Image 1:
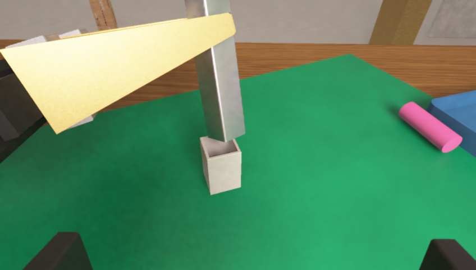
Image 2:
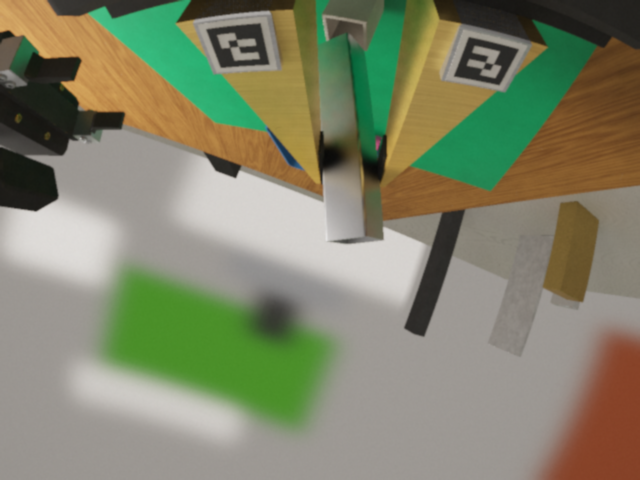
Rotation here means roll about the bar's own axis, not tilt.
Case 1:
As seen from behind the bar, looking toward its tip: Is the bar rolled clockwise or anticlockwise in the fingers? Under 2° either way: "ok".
anticlockwise
